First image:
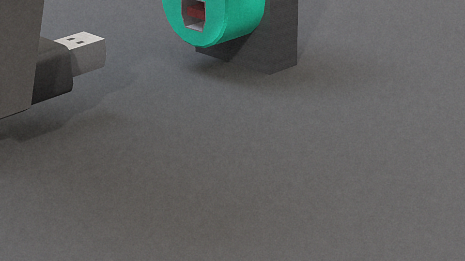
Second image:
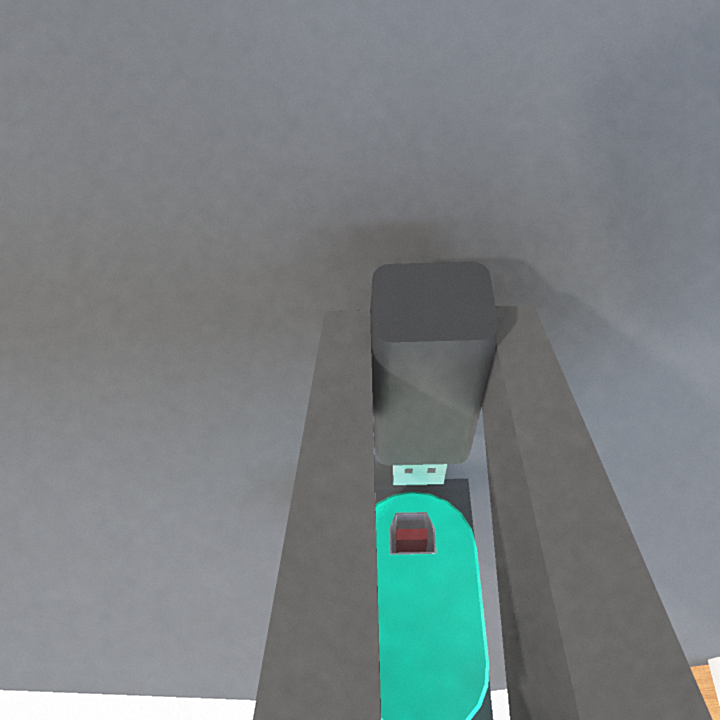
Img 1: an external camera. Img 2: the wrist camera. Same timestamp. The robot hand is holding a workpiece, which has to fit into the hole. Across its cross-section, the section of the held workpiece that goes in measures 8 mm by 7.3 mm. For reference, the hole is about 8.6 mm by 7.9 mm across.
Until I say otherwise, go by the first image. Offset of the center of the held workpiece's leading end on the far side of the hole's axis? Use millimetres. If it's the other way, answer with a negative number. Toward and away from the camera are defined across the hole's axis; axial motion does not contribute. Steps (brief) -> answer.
The first image: tip at (96, 49), hole at (193, 14)
The second image: tip at (417, 464), hole at (412, 533)
Let g be the gap along the axis, d the offset away from the first image's camera, and s the offset downward in the first image
s ≈ 1.7 mm
In the first image it looks 24.4 mm out along the axis: 0.76 g + 0.66 d = 24.4
In the second image it looks -0.4 mm across the axis (right is positive): 0.85 d - 0.52 s = -0.4
Solving: g = 31.6 mm, d = 0.6 mm
Answer: 0.6
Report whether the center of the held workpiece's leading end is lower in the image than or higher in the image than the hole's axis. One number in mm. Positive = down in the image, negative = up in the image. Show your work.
Tip at (96, 49), hole at (193, 14)
Gap along the axis ≈ 31.8 mm
Pushed straight in, it lands at (193, 20)
Its miss has a component of 6.4 px down in the image
Scale that way ≈ 3.91 px/mm
Offset = 6.4 / 3.91 = 1.6 mm
Answer: 1.6
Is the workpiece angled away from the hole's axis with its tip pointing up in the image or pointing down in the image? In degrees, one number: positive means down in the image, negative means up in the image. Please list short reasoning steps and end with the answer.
Tip at (96, 49)
10 mm back along its center line: (61, 60)
If it were straight, that would be at (61, 59)
The difference has a component of 0.9 px down in the image
At about 4.37 px/mm, that's 0.9 / 4.37 = 0.2 mm
Its rear end leans asin(0.2 / 10) = 1° that way, so its tip points up in the image
Answer: -1
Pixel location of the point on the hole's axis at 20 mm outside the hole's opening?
(133, 31)
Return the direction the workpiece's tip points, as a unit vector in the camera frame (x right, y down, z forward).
[0.70, -0.31, 0.64]
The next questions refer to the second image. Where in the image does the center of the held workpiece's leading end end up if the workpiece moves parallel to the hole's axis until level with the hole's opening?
(411, 524)
